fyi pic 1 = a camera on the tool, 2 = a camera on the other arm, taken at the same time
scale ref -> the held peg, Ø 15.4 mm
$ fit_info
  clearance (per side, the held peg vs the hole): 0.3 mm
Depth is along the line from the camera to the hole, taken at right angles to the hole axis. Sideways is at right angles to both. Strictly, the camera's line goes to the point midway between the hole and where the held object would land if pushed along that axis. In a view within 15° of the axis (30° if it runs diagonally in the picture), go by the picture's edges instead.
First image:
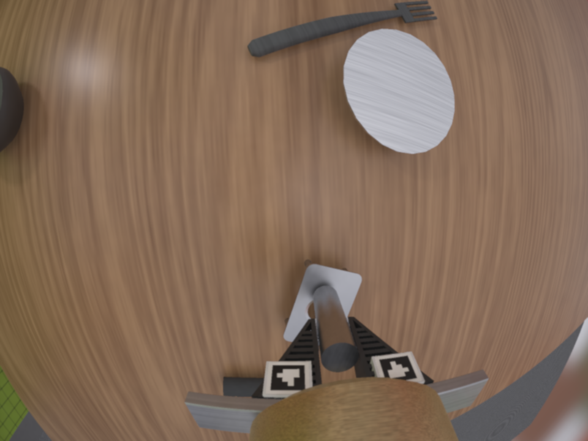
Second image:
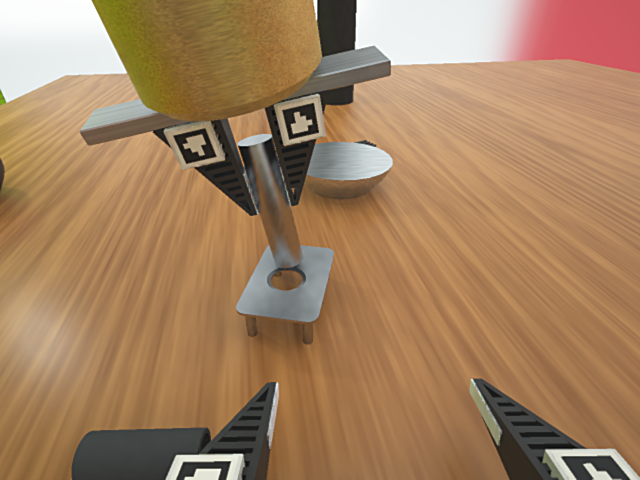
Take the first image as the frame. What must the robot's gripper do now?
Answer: Swing the held peg's rear end 8° right and 8° away from the camera, pivoting on its tip. Move the held peg 7 mm left and 9 mm away from the camera. Then guide it straight in.
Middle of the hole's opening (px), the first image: [320, 311]
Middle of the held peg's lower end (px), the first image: [325, 297]
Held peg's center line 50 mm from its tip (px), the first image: [335, 340]
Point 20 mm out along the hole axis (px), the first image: [328, 327]
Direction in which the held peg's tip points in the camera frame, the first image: [0.02, -0.12, 0.99]
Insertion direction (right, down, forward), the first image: [-0.17, -0.18, 0.97]
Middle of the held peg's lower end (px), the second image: [289, 259]
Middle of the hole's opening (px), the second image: [286, 278]
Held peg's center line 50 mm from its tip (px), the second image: [263, 169]
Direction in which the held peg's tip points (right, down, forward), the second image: [0.19, 0.84, 0.51]
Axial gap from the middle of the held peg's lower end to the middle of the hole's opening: 3 mm
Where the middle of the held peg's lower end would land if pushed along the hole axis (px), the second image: [289, 264]
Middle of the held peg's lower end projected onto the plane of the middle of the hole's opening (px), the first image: [324, 294]
